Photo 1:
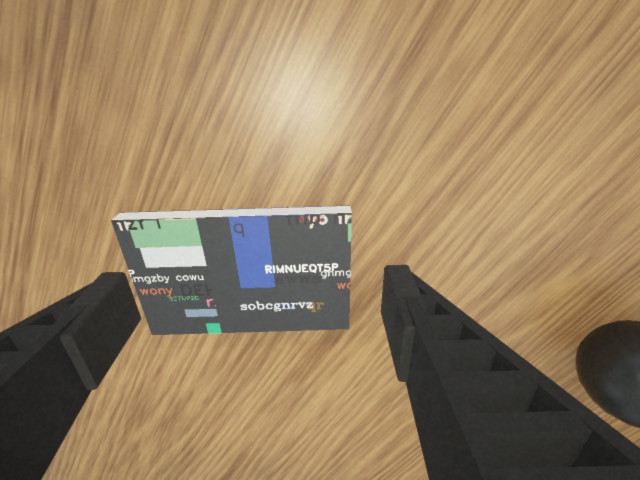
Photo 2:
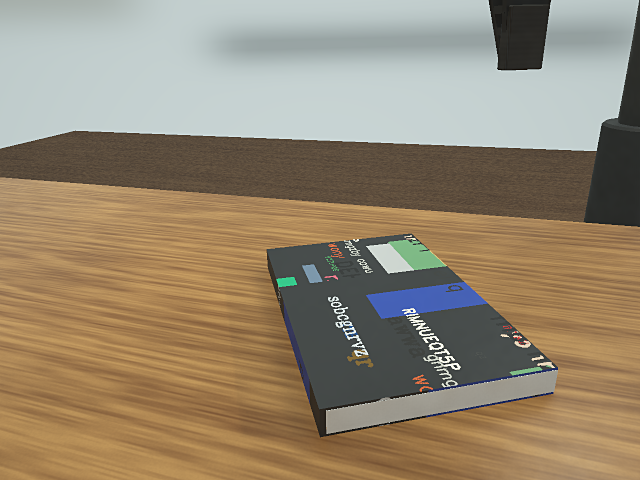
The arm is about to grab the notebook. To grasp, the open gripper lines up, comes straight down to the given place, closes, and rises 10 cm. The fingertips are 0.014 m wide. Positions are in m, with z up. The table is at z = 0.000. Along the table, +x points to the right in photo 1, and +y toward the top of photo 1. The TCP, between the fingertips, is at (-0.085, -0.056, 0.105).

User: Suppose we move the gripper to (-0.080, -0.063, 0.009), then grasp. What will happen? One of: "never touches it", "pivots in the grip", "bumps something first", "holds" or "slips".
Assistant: never touches it
